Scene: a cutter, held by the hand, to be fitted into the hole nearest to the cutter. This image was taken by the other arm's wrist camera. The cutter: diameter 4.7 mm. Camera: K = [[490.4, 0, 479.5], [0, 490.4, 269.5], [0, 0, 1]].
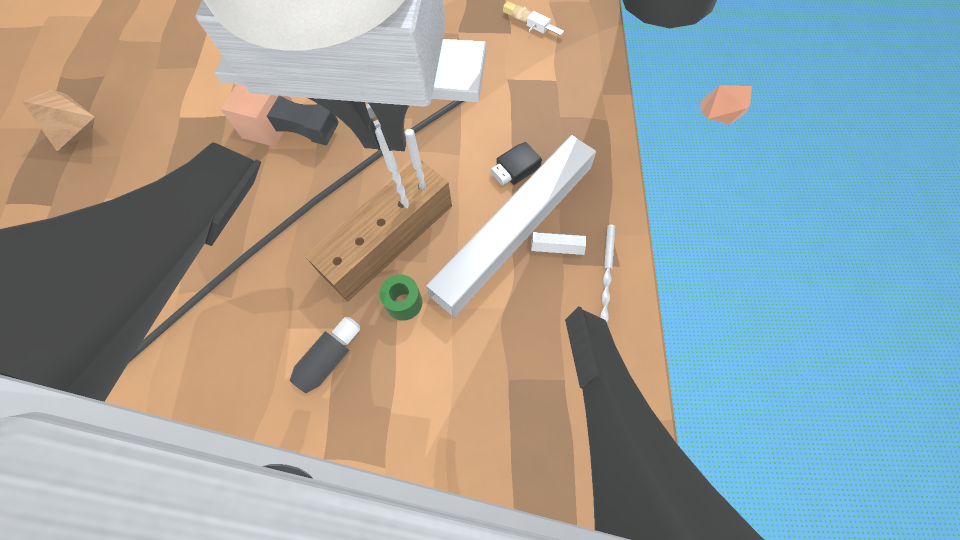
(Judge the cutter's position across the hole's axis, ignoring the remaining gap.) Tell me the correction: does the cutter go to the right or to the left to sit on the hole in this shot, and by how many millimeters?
To the left, 1.7 millimeters
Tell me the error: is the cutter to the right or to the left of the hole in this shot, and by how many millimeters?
To the right, 1.7 millimeters
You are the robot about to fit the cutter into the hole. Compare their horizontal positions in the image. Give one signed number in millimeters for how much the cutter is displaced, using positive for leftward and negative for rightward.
-1.7 mm
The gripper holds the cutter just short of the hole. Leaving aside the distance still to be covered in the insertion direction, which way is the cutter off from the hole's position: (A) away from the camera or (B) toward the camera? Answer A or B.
B
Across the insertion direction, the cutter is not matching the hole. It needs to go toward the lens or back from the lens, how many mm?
Back from the lens, 2.0 mm.
